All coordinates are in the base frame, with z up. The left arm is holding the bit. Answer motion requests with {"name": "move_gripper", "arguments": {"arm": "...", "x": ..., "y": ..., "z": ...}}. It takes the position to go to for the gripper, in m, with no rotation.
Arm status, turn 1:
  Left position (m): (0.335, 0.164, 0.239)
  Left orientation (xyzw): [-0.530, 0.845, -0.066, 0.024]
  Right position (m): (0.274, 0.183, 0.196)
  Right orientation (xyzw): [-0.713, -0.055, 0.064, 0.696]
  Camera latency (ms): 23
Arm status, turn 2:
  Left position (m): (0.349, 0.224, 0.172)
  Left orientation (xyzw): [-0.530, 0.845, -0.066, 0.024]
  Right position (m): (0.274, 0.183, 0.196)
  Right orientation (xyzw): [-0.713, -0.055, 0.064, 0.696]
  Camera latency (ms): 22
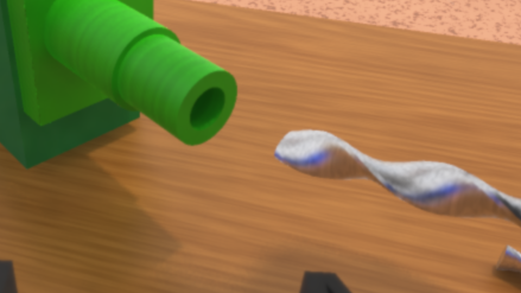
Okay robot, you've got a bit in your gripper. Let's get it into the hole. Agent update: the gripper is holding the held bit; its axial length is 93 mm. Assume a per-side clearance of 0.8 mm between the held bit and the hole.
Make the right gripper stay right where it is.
{"name": "move_gripper", "arguments": {"arm": "right", "x": 0.274, "y": 0.183, "z": 0.196}}
